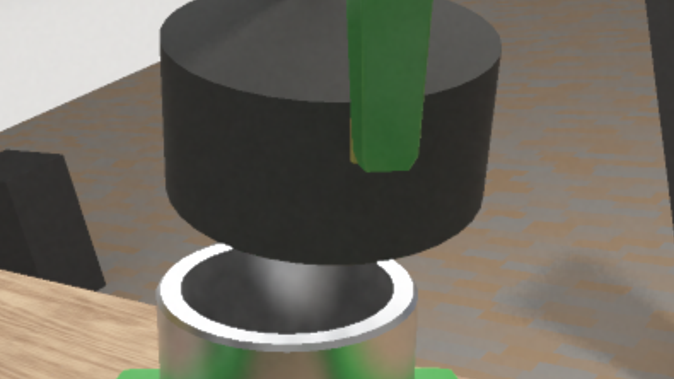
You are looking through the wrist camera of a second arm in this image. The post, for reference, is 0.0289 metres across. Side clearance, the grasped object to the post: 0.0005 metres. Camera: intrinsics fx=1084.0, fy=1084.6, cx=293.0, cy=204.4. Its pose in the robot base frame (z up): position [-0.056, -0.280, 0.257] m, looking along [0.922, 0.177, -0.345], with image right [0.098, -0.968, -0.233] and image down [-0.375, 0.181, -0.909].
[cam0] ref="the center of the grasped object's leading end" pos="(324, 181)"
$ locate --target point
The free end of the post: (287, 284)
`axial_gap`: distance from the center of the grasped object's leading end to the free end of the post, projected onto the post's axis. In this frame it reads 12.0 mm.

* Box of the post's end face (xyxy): [161, 236, 413, 343]
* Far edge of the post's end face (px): (289, 235)
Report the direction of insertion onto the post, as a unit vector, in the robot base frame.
[-0.02, 0.23, -0.97]
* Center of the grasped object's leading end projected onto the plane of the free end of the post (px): (322, 284)
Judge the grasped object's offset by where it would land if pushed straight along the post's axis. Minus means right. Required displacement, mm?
3.9 mm
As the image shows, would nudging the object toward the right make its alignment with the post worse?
Yes
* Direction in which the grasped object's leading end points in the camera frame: [-0.02, 0.87, 0.49]
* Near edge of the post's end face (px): (284, 343)
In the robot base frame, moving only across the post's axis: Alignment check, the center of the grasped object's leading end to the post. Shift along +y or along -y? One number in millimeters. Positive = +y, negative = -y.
3.8
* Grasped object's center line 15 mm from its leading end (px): (329, 48)
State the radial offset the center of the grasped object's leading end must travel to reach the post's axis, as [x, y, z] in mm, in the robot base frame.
[-0.3, 3.8, 0.9]
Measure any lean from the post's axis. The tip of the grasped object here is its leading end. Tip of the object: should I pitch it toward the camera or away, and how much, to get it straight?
Toward, 8.6°
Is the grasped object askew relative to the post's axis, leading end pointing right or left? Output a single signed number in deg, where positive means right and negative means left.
-1.2
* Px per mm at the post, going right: 9.1
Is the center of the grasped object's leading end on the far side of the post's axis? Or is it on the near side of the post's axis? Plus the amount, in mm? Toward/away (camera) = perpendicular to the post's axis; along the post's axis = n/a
0.0 mm
